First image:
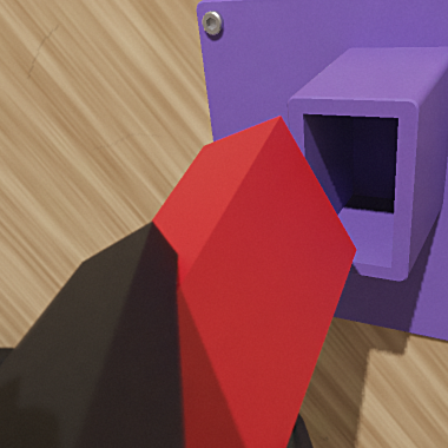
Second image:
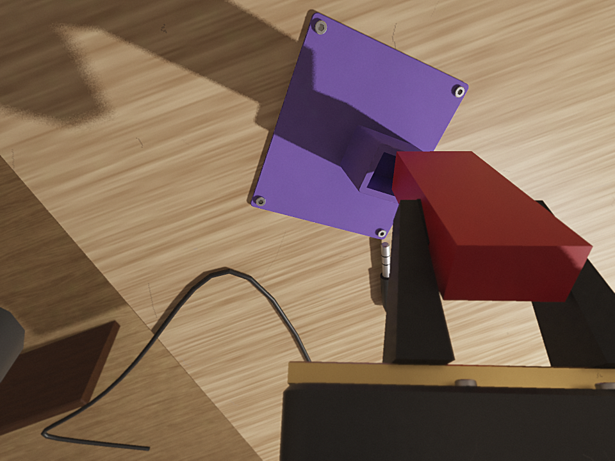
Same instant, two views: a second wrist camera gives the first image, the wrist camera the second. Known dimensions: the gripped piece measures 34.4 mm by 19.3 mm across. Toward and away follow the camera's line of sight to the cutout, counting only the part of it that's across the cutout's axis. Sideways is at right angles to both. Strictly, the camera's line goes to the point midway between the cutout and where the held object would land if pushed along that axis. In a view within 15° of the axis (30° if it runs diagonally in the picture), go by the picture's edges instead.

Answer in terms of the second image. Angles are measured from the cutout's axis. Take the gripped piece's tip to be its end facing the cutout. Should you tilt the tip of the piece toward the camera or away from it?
toward
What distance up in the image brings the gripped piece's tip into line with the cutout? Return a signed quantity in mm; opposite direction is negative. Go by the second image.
-11.3
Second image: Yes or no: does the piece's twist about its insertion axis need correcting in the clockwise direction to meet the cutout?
Yes
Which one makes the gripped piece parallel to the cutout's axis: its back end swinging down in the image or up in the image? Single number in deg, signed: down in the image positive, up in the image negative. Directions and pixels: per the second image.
-7
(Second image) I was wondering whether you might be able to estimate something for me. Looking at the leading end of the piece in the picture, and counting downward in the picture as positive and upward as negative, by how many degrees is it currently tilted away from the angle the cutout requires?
-7°
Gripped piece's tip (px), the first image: (281,198)
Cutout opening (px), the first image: (348,193)
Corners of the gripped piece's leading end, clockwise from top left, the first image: (203,145), (280,115), (356,249), (281,264)
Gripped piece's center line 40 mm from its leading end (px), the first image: (209,339)
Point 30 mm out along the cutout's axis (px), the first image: (296,263)
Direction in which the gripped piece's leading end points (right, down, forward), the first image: [0.39, -0.70, 0.60]
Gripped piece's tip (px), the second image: (430,170)
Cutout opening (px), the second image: (403,179)
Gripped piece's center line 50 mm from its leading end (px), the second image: (472,223)
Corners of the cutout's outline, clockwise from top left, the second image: (383,151), (440,172), (421,204), (366,187)
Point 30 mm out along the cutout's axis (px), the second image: (432,205)
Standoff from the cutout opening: 11.7 mm
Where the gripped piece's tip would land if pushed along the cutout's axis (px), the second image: (419,162)
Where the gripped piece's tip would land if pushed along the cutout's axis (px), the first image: (301,175)
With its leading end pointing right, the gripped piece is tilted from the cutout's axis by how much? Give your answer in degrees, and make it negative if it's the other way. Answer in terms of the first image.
-10
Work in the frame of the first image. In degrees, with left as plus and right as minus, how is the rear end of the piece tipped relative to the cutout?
-10°
